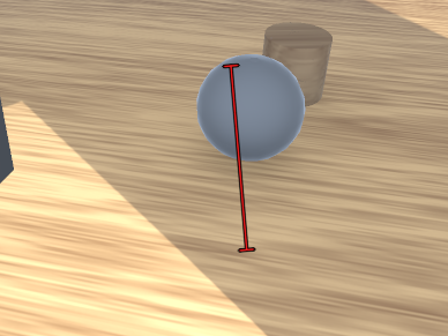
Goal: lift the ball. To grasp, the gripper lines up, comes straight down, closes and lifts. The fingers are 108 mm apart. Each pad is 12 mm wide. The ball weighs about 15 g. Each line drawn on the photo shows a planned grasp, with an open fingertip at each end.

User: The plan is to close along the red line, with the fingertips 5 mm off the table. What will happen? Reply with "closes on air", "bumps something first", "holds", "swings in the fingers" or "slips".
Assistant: holds
